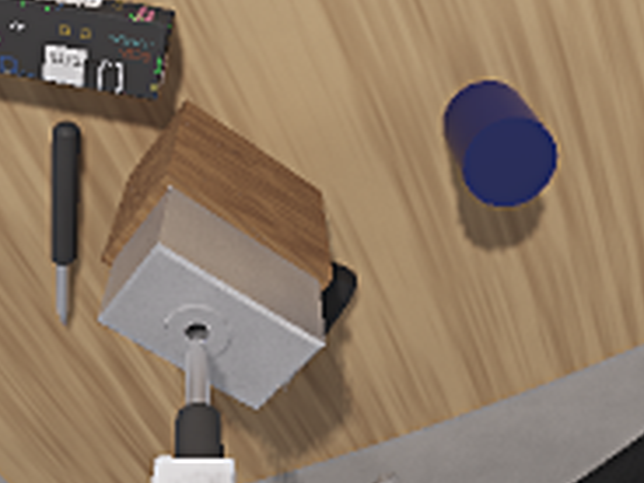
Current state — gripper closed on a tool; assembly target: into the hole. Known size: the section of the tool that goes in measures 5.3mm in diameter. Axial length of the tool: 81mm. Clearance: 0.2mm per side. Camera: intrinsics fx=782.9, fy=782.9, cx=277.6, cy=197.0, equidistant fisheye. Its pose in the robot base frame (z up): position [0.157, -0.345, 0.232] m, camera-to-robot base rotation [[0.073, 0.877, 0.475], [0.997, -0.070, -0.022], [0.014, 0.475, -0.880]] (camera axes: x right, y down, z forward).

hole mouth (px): (196, 334)
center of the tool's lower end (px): (195, 338)
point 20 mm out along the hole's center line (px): (190, 389)
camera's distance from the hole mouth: 19.1 cm
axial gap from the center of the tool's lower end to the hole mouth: 3.1 mm
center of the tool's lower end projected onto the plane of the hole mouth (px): (196, 330)
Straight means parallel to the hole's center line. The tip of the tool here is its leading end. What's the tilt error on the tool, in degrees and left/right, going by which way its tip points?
5° left
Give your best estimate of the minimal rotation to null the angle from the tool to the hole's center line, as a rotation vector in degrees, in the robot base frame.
[6, 4, 0]
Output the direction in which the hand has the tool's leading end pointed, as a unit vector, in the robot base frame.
[0.07, -0.10, -0.99]
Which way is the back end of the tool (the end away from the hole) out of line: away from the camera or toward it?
Toward it
